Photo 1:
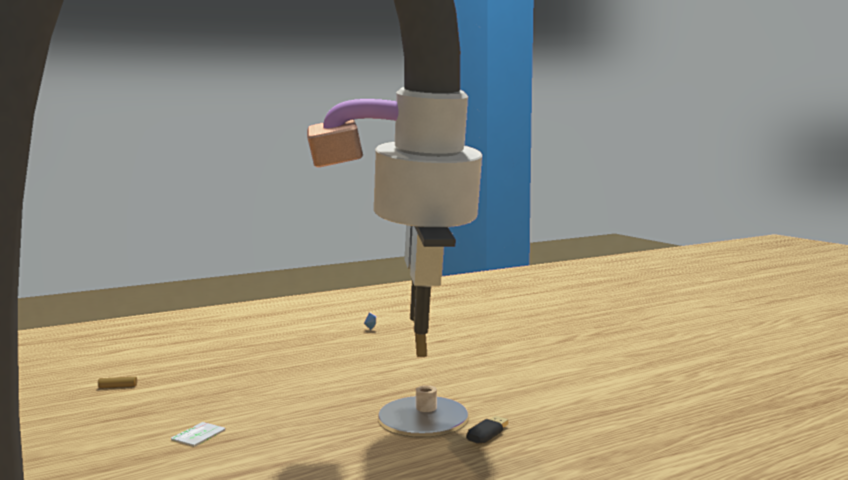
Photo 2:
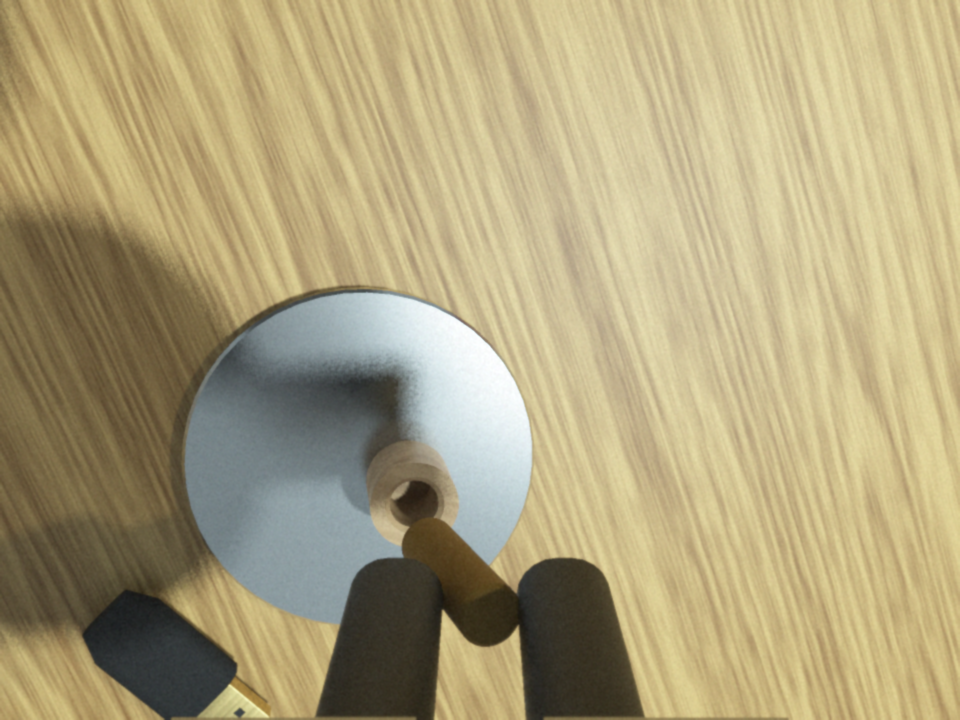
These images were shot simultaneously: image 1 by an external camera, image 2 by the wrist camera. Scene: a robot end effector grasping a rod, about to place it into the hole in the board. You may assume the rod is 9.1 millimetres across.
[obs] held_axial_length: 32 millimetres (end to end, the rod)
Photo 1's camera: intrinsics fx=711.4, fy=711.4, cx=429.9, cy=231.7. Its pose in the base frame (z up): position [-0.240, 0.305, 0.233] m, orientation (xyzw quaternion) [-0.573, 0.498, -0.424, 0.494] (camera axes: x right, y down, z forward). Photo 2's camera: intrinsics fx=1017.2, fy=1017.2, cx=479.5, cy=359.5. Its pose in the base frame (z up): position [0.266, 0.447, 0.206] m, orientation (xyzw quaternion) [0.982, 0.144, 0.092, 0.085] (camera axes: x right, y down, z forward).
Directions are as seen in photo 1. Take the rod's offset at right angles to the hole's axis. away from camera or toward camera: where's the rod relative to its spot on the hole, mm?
toward camera, 0.9 mm

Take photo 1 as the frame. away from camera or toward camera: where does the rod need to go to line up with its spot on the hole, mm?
away from camera, 0.9 mm

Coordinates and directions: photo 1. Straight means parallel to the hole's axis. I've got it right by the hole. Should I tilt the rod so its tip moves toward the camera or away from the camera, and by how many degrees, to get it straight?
Tip away from the camera, 9°

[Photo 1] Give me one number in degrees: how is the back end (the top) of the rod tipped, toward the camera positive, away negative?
-9°

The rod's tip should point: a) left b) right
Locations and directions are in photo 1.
a

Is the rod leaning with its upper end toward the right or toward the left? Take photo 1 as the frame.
Its upper end is leaning toward the left.
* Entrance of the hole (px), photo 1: (426, 389)
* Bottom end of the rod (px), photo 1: (422, 356)
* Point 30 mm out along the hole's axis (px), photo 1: (425, 353)
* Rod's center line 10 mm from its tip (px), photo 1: (421, 344)
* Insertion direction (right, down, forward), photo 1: [0.01, 0.99, 0.15]
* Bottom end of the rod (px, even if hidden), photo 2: (427, 543)
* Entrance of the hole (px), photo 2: (414, 505)
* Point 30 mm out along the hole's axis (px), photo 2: (432, 566)
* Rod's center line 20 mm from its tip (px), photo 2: (464, 585)
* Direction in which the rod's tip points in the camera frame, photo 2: [-0.32, -0.14, 0.94]
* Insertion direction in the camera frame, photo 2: [-0.16, -0.19, 0.97]
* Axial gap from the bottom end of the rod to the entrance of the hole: 27.6 mm
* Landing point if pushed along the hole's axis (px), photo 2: (412, 490)
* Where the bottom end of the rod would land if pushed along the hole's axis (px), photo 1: (422, 389)
